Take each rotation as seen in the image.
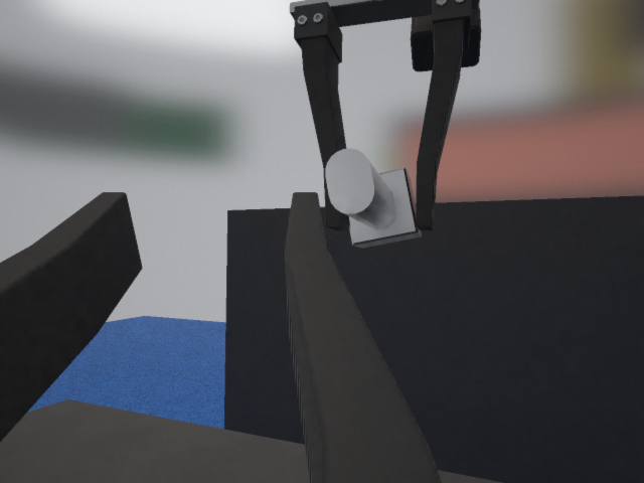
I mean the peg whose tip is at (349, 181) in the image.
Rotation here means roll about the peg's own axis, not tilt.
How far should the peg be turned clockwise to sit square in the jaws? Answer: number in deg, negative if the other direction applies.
11
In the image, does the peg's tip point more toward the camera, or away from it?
toward
